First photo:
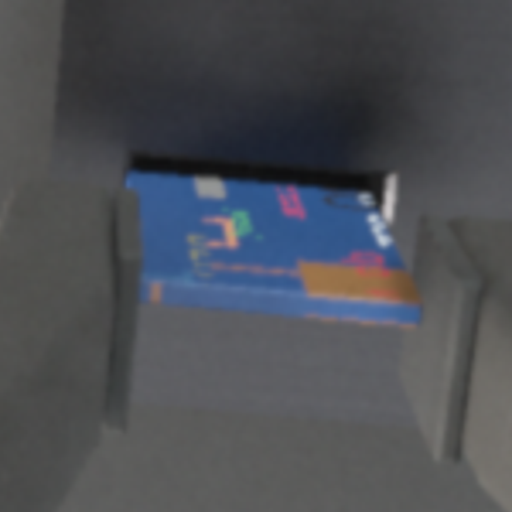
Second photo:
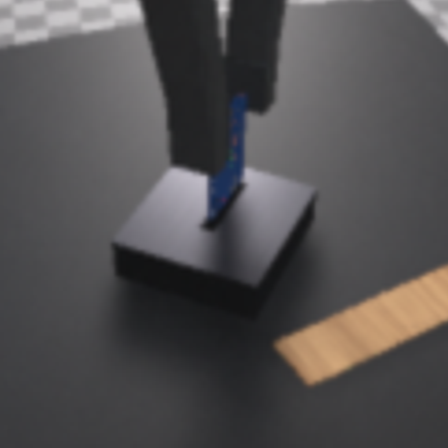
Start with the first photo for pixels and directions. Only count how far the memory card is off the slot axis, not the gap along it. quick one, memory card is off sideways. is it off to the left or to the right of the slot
to the left
